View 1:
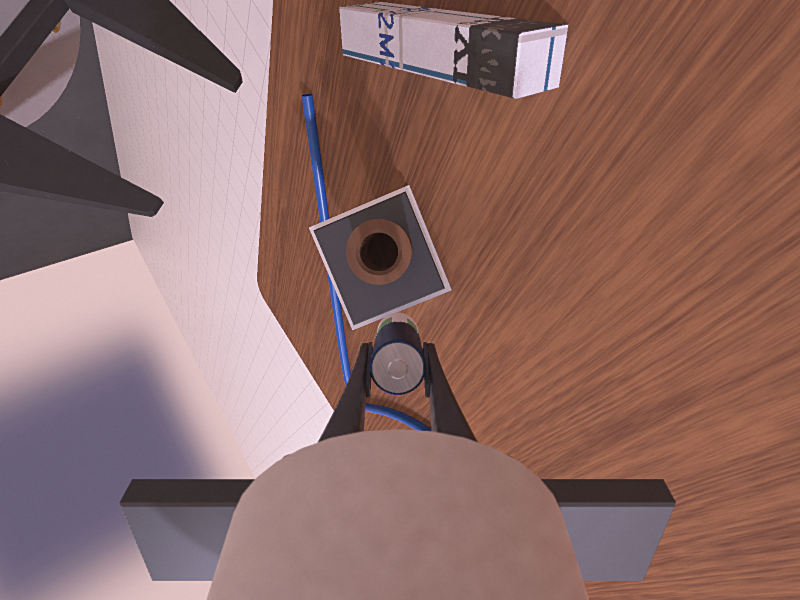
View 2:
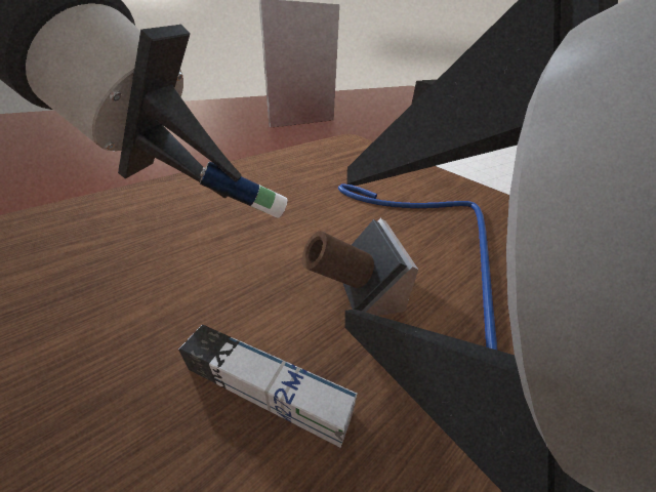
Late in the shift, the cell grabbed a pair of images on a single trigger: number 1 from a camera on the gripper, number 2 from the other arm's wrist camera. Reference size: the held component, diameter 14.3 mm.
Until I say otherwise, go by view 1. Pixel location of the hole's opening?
(378, 252)

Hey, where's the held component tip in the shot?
(397, 332)

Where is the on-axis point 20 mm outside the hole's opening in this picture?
(374, 253)

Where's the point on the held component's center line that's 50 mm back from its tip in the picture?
(397, 368)

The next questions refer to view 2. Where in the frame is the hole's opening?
(313, 249)

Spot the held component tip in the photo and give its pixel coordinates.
(282, 208)

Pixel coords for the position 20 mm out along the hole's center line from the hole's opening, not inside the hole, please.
(285, 237)

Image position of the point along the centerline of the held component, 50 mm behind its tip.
(204, 172)

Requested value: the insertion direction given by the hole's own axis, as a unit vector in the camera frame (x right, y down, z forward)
[0.78, 0.35, 0.51]

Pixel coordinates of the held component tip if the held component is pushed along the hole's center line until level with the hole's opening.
(308, 220)

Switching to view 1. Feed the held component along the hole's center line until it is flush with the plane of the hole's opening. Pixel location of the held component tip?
(399, 323)

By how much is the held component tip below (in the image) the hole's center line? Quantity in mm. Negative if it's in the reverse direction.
+27.6

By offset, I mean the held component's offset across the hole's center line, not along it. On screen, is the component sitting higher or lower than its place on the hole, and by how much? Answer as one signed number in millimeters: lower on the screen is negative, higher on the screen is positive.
-27.6 mm

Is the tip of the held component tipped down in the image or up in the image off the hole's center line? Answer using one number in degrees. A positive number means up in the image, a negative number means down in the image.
0

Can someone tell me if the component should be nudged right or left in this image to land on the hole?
It should be nudged left.

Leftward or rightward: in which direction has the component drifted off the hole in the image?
Rightward

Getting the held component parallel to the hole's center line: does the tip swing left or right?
Right

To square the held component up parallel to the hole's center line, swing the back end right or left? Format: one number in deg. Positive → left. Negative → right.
+2

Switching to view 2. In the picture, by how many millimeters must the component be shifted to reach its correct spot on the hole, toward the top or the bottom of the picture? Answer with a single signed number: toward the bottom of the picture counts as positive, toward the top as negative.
+15.7 mm

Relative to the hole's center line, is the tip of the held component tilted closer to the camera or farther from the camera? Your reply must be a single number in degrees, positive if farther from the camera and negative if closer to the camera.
-2
